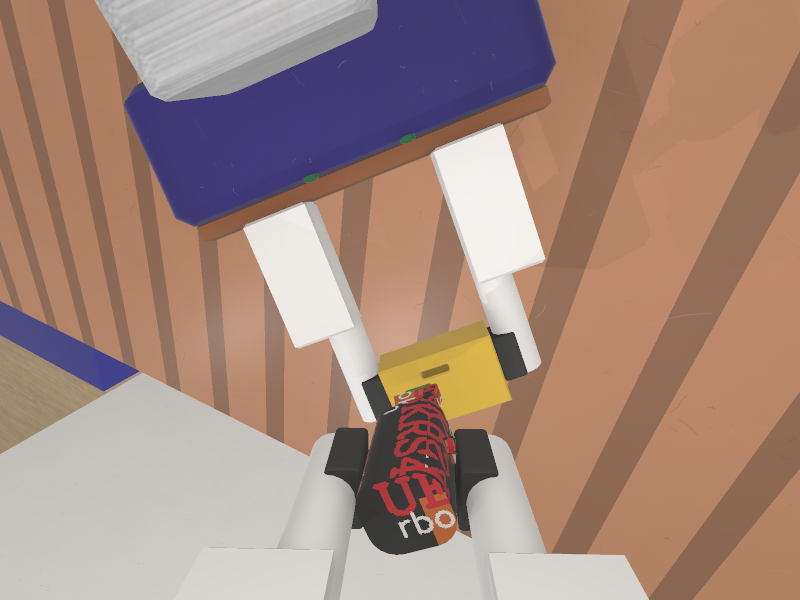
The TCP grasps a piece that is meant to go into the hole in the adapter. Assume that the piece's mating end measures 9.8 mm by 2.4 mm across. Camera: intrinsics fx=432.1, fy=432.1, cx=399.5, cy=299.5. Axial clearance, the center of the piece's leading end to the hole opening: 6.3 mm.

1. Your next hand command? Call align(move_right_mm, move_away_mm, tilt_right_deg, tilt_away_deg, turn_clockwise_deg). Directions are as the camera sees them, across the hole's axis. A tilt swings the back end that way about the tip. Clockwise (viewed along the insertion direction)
align(6.2, -3.2, 4, 2, 1)
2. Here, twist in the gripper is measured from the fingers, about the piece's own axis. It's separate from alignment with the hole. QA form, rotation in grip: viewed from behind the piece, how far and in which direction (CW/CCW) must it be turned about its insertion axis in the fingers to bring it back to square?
21° CW
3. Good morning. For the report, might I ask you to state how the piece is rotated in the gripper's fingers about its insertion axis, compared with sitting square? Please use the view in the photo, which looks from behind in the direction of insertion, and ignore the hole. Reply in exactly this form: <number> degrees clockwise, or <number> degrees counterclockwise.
21 degrees counterclockwise
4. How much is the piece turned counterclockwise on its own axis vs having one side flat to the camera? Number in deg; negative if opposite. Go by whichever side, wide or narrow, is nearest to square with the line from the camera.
26
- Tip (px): (419, 389)
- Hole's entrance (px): (435, 372)
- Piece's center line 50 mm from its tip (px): (408, 488)
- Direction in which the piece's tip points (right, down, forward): [0.09, -0.26, 0.96]
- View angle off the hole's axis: 26°
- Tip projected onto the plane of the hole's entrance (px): (418, 381)
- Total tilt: 4°
